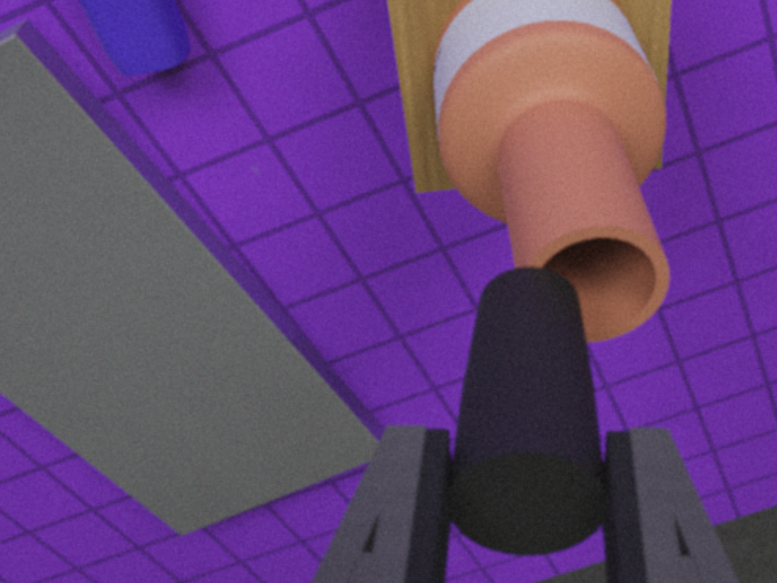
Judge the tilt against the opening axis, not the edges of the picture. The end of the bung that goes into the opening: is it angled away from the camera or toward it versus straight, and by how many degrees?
Away from the camera, 4°
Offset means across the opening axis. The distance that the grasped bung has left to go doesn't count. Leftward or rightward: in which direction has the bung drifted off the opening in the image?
Leftward
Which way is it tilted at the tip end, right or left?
right
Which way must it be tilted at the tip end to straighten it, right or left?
left
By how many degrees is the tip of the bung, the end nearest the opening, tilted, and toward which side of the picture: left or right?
7° to the right
